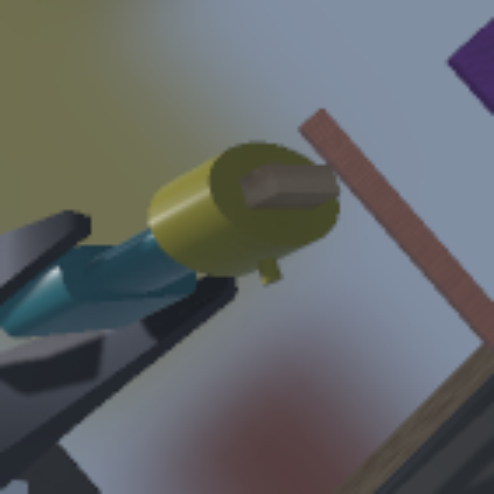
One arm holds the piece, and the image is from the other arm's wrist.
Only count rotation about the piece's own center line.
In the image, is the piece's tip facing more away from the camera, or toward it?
toward
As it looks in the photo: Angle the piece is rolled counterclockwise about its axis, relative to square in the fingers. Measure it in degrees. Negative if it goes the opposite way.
21
